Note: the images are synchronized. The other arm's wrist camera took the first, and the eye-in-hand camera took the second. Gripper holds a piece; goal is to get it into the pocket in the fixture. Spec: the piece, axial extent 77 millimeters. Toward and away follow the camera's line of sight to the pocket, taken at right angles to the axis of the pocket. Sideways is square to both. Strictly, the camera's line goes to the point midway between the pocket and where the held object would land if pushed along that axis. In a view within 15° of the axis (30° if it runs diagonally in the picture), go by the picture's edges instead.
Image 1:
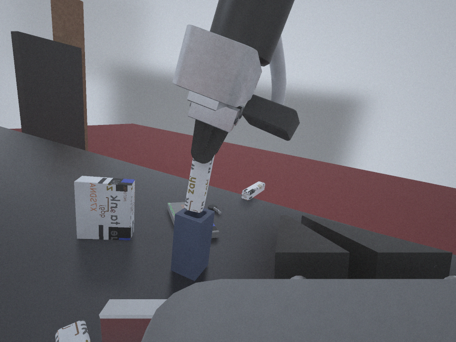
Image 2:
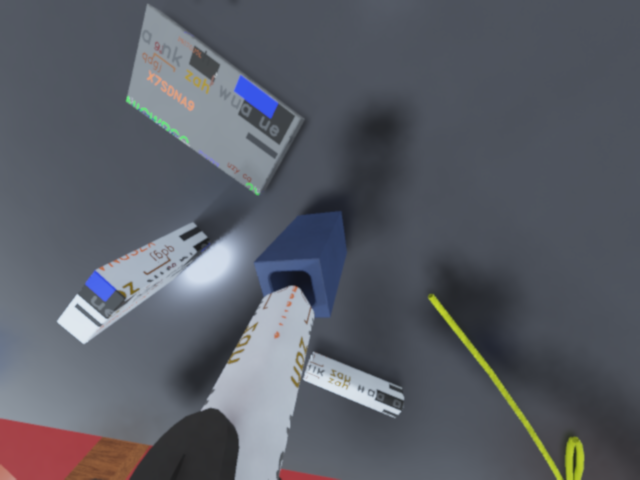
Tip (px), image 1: (194, 207)
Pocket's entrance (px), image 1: (195, 212)
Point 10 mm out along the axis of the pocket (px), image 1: (196, 202)
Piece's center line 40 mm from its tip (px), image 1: (201, 168)
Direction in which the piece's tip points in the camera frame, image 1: [-0.20, 0.93, 0.30]
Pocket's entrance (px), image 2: (292, 290)
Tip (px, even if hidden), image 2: (289, 306)
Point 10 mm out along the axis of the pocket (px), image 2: (284, 305)
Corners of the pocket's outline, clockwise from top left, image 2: (267, 272), (308, 270), (316, 308), (277, 308)
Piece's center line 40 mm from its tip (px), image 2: (252, 403)
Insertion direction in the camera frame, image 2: [0.21, -0.39, 0.90]
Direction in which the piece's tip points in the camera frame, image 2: [0.12, -0.38, 0.92]
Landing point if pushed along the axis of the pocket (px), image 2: (293, 297)
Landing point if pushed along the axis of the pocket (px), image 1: (193, 213)
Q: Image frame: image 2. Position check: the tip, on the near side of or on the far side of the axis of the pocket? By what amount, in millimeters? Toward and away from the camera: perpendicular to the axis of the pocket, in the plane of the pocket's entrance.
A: Far side, 2.8 mm
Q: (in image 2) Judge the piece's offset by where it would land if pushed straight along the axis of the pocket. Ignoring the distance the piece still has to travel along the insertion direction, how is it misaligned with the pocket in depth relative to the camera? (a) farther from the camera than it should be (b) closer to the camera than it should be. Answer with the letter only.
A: a
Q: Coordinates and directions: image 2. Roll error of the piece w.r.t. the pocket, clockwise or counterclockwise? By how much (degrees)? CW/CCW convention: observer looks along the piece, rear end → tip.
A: Counterclockwise, 18°
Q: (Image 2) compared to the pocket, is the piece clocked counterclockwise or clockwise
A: counterclockwise
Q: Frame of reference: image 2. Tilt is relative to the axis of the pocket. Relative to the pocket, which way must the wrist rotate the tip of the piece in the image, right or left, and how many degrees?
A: Right, 4 degrees
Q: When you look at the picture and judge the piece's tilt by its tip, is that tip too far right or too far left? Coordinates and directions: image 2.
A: The tip is too far left.
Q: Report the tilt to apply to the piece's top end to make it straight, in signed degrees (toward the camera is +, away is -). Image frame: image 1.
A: -2°
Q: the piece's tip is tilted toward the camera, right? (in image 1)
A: no
